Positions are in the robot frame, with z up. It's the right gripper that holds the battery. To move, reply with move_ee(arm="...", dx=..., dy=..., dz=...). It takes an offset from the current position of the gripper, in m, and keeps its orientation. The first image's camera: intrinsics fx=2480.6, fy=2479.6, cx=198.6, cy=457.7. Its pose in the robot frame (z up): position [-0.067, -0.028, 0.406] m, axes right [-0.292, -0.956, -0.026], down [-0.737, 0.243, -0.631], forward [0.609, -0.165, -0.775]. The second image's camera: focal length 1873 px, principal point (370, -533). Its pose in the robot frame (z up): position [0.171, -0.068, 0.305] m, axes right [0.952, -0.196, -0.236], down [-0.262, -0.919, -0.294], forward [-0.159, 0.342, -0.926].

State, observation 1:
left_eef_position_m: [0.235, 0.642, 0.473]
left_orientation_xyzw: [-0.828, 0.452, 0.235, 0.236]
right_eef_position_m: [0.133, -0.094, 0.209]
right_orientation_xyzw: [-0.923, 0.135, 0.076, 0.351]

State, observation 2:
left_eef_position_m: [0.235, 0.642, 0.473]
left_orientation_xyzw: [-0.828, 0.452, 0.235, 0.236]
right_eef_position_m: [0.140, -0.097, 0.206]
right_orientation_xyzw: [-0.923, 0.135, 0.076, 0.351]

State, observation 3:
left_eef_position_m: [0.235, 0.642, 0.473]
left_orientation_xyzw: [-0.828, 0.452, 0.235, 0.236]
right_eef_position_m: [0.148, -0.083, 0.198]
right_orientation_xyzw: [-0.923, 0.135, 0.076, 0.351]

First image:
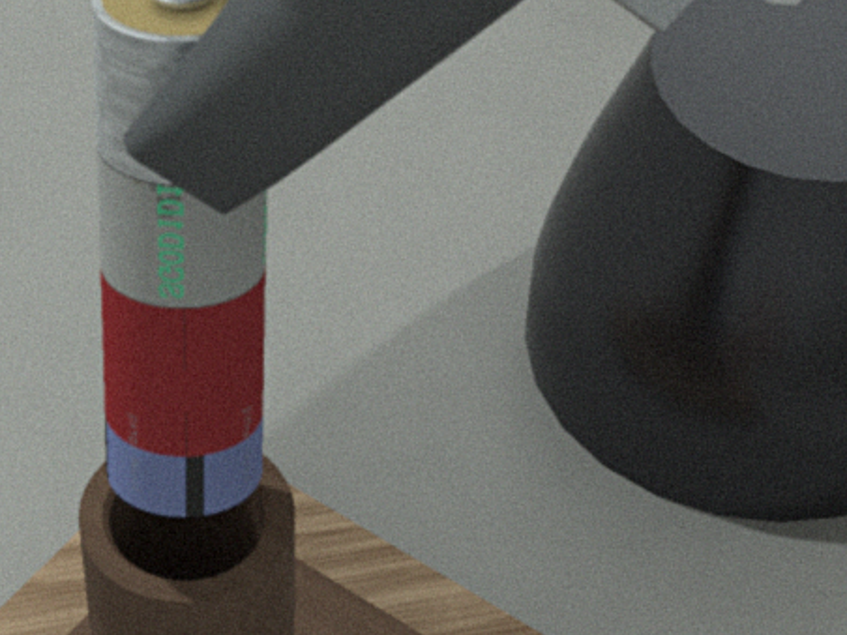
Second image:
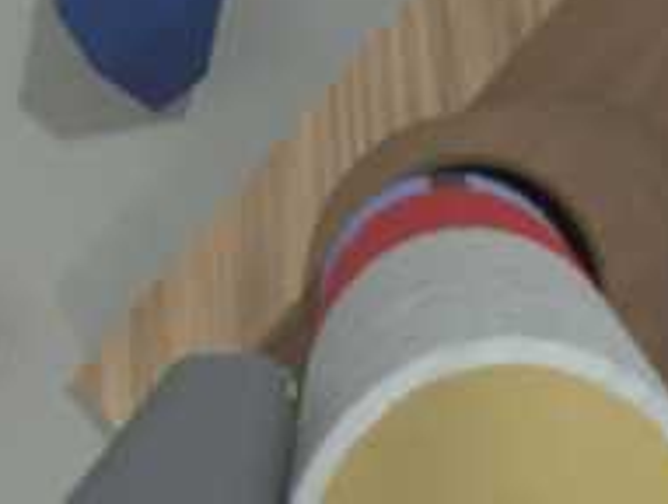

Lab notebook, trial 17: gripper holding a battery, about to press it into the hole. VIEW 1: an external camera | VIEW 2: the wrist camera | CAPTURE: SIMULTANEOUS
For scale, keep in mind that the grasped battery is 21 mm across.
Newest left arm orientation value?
[-0.828, 0.452, 0.235, 0.236]
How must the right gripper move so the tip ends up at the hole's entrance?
move_ee(arm="right", dx=0.000, dy=0.000, dz=-0.010)
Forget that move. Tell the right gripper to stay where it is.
move_ee(arm="right", dx=0.000, dy=0.000, dz=0.000)
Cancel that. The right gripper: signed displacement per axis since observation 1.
[0.015, 0.011, -0.011]
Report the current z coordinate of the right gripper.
0.198
